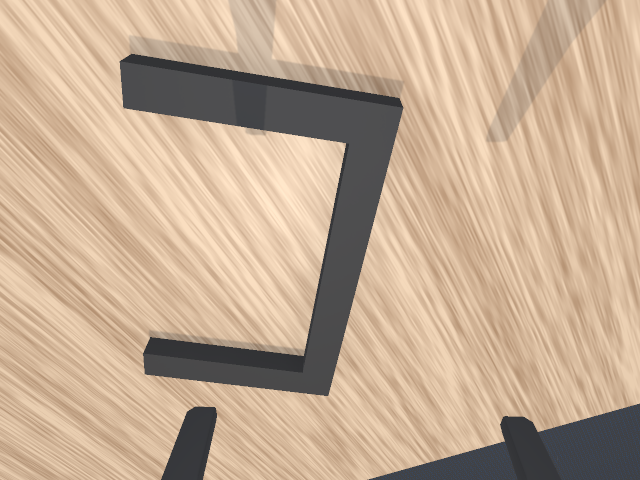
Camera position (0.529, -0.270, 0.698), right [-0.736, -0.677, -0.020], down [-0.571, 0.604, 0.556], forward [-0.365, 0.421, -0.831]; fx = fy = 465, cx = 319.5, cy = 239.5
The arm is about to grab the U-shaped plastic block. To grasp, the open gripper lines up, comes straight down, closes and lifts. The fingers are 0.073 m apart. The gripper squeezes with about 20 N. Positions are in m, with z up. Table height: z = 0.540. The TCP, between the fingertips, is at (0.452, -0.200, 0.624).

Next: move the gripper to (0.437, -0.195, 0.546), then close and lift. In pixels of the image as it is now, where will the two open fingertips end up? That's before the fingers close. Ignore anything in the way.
(278, 270) and (455, 276)

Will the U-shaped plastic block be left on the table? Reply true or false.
false
